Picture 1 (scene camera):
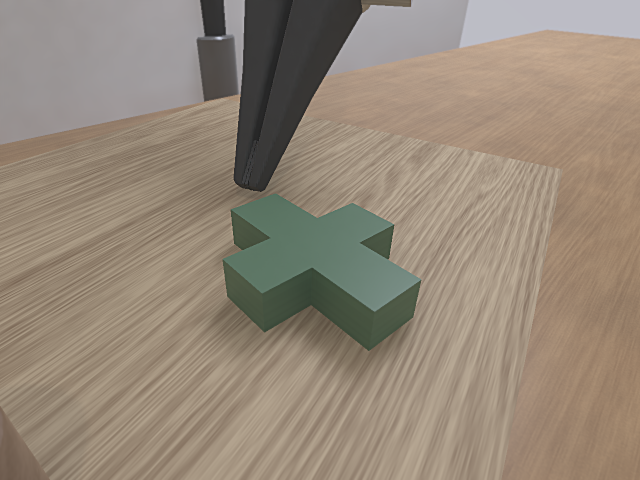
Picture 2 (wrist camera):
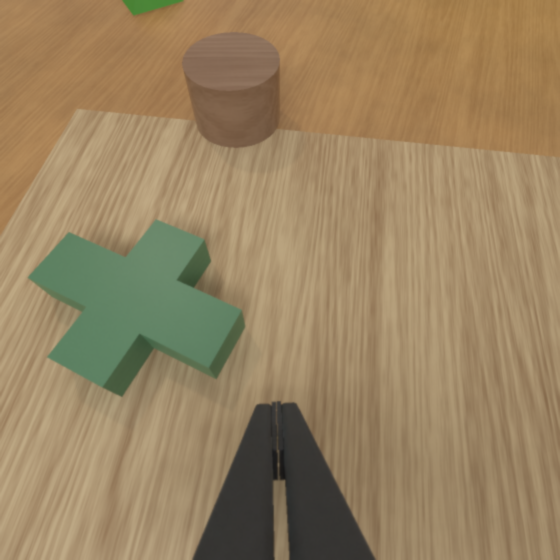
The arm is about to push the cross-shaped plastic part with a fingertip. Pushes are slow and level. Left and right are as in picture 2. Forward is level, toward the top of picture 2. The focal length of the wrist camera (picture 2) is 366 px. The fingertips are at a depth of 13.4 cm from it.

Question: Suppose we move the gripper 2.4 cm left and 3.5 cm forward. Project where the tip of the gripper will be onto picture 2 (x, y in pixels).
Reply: [219, 324]

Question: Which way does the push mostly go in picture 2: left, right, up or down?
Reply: up

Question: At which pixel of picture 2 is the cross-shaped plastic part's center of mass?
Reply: [139, 302]

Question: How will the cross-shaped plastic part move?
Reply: It slides, and turns counterclockwise by about 10° (seen from above).
